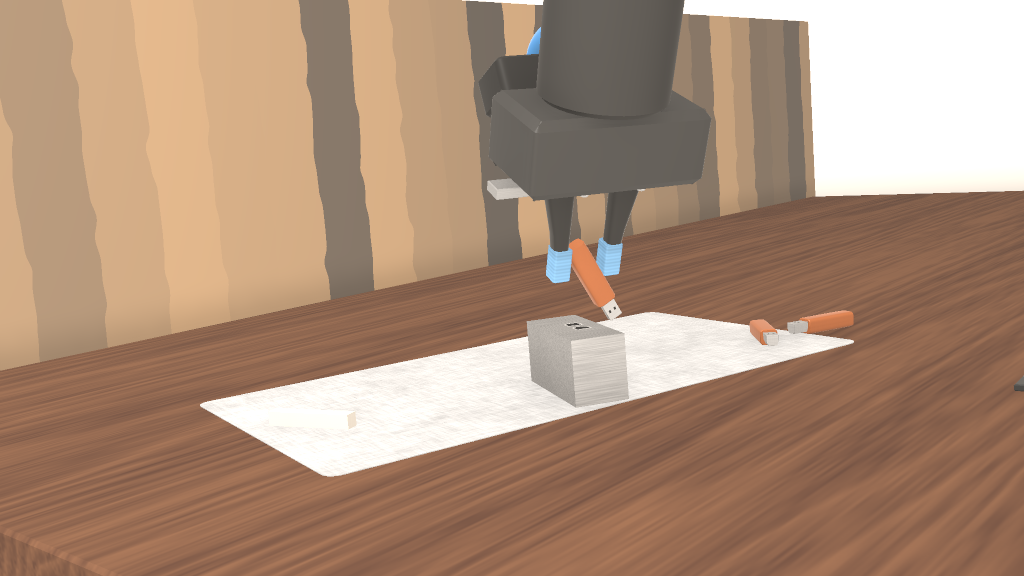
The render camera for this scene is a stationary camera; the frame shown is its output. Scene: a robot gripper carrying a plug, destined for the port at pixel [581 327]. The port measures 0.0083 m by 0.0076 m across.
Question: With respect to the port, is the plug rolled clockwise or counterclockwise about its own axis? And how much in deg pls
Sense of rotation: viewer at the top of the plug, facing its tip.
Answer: Hard to tell from this view: somewhere between 16° clockwise and 18° counterclockwise. A closer look or another angle would help.
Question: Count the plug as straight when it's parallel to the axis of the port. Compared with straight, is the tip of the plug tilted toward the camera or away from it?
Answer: The tip is tilted 23° away from the camera.
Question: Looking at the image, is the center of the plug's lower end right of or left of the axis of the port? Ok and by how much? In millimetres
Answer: 20 mm right
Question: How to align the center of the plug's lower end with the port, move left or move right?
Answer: left
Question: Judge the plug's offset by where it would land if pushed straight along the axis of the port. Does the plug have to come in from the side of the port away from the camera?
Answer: No
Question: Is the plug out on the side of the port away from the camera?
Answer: No
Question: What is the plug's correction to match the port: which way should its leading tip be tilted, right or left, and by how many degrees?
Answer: Left, 23 degrees
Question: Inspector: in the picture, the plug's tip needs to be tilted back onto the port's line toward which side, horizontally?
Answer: Left
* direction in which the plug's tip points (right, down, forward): [0.48, 0.76, 0.44]
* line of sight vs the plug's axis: 60°
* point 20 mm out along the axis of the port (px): (578, 295)
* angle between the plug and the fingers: 33°
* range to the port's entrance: 64.2 cm
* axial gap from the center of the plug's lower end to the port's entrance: 10 mm
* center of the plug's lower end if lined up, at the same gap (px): (580, 312)
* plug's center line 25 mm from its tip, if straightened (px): (610, 272)
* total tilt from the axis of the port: 32°
